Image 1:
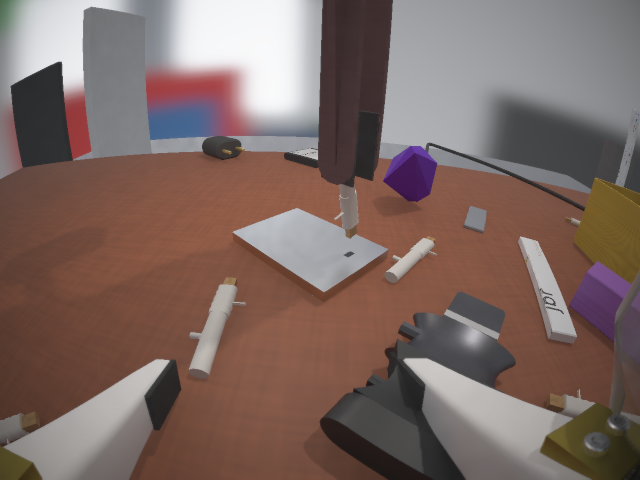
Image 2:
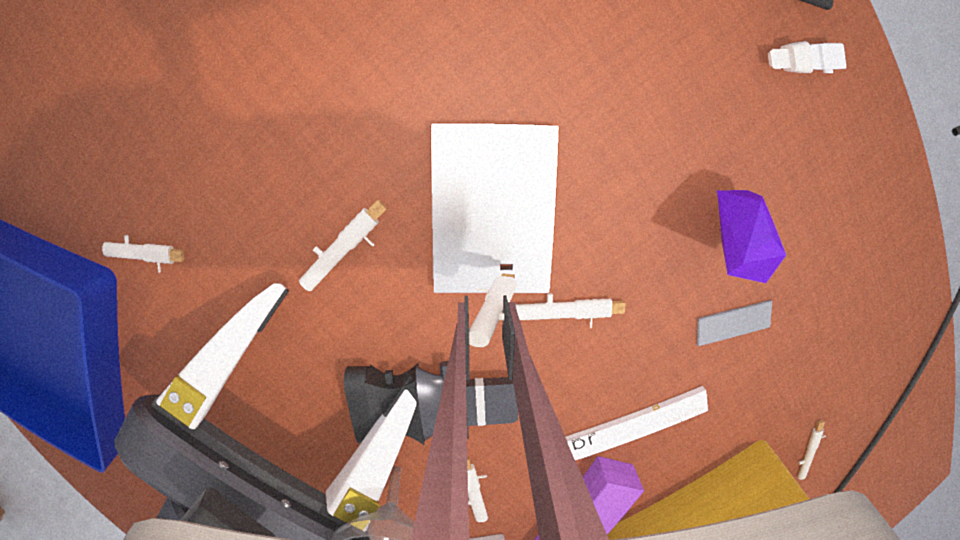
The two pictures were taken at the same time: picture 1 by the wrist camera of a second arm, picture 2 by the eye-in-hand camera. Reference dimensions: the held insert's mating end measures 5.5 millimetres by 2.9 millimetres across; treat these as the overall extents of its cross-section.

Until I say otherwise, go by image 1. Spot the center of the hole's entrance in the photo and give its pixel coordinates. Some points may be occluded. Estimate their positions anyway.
(349, 254)

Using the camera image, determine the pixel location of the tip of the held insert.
(351, 234)

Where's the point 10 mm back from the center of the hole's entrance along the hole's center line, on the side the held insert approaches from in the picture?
(351, 237)

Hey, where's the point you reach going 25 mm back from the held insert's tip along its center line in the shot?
(347, 193)

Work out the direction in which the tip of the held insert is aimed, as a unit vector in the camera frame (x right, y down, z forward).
[0.13, 0.74, 0.66]

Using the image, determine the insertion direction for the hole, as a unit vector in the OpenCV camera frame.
[-0.04, 0.87, 0.49]

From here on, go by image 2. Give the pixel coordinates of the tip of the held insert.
(508, 276)

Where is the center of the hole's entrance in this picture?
(506, 267)

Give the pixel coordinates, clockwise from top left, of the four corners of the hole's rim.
(500, 263), (513, 263), (512, 270), (499, 270)

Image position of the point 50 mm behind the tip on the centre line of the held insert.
(481, 331)

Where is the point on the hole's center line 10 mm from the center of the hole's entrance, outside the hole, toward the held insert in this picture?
(508, 275)

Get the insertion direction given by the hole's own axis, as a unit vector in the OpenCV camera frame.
[-0.04, -0.34, 0.94]

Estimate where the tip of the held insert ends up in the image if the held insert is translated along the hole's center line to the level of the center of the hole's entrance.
(506, 267)

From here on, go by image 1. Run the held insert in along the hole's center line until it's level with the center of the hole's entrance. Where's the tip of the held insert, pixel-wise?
(349, 254)

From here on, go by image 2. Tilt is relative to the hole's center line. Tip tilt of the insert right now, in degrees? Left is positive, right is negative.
-15°

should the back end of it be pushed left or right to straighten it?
right

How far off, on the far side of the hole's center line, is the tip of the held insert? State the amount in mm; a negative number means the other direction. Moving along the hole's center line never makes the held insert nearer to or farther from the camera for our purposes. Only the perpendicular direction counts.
0

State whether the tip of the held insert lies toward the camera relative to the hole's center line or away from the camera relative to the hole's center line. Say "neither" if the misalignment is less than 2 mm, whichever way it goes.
neither

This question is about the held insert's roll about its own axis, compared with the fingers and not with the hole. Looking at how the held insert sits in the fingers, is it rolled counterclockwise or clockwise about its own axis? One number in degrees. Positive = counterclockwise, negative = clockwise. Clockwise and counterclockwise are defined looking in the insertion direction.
0
